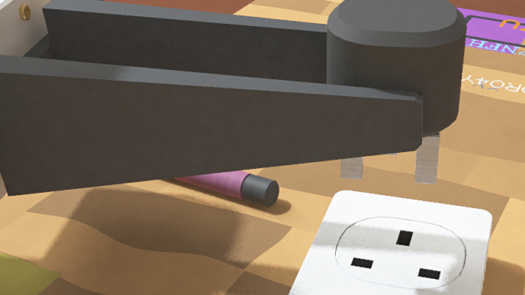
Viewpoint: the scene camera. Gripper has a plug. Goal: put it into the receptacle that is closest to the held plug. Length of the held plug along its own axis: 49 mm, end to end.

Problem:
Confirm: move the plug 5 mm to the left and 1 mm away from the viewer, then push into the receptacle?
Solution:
Not yet. That move goes the wrong way. Twist the plug 7.9° clockwise, as seen from its rear end. Shift the plug 5 mm to the right and 1 mm away from the viewer. Then guide it straight in.
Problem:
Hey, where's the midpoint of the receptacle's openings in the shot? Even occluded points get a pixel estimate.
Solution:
x=400, y=251
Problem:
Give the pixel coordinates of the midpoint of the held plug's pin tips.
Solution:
x=390, y=161
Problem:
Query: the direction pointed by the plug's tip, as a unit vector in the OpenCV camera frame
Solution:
[0.00, 0.83, 0.56]
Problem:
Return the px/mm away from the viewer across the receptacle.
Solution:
1.8
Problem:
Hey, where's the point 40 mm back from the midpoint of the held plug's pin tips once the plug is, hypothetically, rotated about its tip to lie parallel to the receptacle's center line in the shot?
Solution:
x=396, y=39
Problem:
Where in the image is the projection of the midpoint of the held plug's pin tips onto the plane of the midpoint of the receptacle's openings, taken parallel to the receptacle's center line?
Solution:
x=385, y=251
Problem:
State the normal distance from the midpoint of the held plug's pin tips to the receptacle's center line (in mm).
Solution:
5 mm
